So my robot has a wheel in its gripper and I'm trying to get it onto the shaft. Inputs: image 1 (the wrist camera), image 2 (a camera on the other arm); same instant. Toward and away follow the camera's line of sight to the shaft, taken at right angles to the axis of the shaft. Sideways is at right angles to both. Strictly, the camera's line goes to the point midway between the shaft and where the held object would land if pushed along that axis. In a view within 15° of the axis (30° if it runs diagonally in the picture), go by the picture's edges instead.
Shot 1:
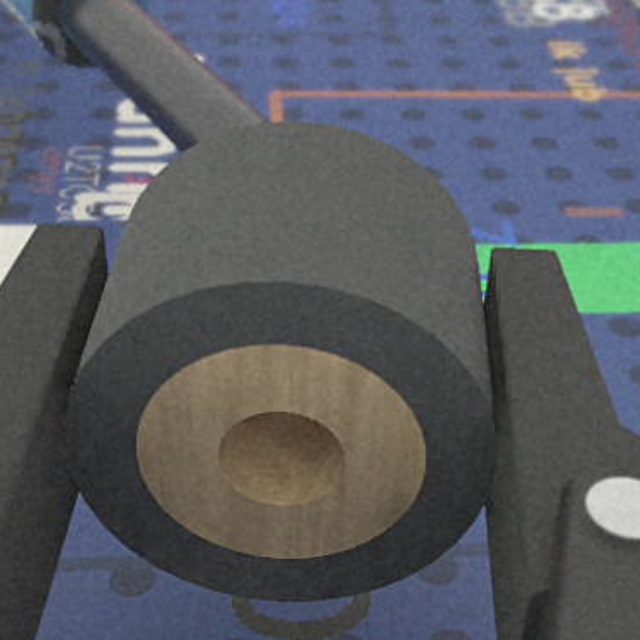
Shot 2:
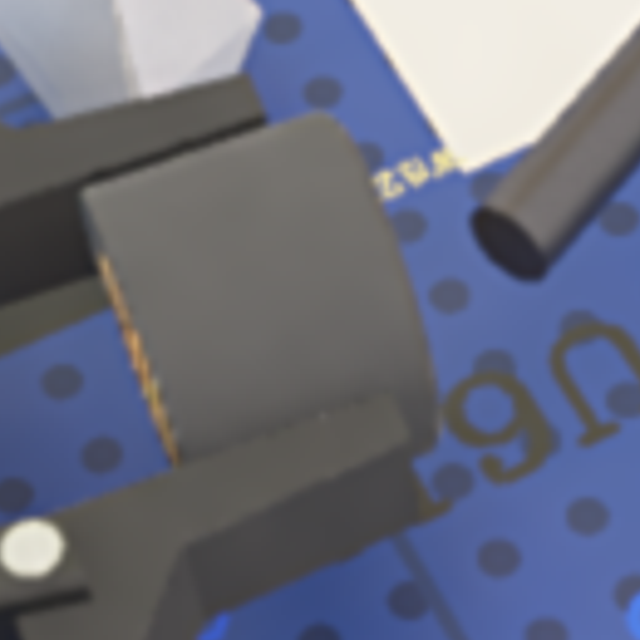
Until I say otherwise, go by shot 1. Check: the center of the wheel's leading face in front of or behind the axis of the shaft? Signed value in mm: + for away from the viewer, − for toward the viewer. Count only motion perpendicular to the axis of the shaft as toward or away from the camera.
-4.2
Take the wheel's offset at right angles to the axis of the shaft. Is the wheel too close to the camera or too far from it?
Too close
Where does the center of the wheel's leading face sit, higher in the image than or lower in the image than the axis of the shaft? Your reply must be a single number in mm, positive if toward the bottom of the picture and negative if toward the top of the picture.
4.2
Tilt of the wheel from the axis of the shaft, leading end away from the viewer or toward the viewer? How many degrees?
21° away
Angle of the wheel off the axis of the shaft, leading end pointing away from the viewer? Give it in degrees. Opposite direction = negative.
21
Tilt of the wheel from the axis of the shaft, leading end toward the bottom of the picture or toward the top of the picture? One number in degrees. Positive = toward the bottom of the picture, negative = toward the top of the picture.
-25
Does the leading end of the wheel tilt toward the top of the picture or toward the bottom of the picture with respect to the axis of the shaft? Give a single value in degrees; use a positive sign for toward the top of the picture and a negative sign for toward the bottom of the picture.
25
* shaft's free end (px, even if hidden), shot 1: (307, 217)
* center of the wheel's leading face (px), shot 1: (300, 280)
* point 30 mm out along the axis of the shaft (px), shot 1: (508, 409)
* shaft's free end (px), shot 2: (507, 245)
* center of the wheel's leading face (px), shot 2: (383, 282)
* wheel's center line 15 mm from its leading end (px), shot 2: (215, 341)
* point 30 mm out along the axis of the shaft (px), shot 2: (288, 496)
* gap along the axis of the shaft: 9.4 mm
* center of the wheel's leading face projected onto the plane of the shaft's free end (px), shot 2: (451, 206)
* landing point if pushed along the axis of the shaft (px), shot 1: (247, 225)
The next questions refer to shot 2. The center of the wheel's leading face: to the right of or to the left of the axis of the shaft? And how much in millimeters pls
5.7 mm left
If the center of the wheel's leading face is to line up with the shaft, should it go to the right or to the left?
right
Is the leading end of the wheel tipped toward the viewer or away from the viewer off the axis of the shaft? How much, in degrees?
16° toward
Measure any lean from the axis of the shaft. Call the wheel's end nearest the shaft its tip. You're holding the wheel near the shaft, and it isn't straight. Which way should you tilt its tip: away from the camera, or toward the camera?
away
